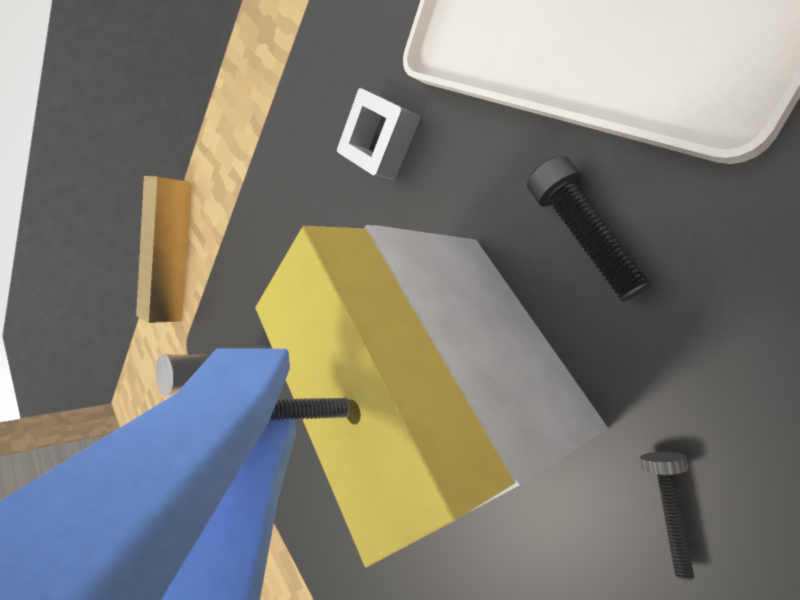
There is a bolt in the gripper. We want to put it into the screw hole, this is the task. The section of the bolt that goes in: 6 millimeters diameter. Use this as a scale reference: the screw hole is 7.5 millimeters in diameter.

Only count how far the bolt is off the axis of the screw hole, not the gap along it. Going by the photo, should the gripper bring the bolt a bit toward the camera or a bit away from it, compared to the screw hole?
A bit toward the camera, 1.1 mm.

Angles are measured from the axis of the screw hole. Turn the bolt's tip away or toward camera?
away

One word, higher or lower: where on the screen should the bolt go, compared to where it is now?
lower

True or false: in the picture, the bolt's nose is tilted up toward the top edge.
False

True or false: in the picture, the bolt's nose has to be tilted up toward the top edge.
True
